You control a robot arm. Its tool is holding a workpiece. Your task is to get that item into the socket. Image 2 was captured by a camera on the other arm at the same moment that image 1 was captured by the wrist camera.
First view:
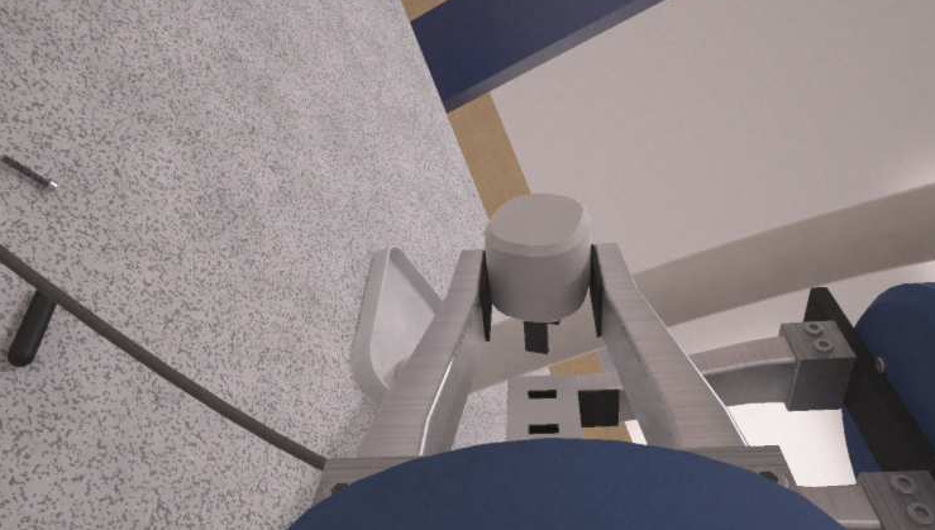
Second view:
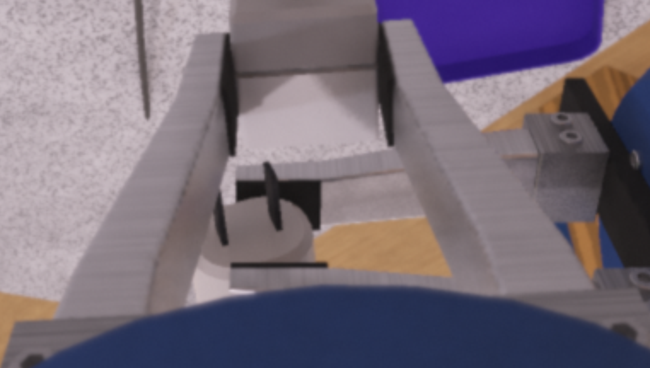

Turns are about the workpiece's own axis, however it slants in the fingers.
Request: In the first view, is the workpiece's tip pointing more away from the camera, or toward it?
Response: away
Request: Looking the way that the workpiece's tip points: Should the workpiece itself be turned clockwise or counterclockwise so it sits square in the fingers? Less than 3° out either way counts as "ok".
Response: counterclockwise
